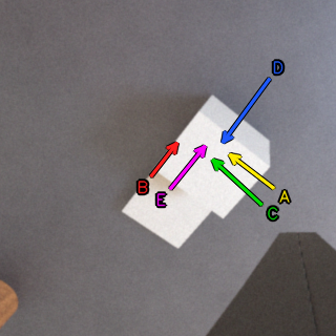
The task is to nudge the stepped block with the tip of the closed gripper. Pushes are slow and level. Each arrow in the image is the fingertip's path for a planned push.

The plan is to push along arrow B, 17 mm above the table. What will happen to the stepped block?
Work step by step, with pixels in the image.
The push goes from (151, 175) to (176, 143).
In the image, it goes mostly up.
The center of mass is at (207, 164).
The push's line passes left of the center of mass.
Pushing up, left of the center of mass, turns it clockwise.
Answer: It slides, and turns clockwise by about 20° (seen from above).
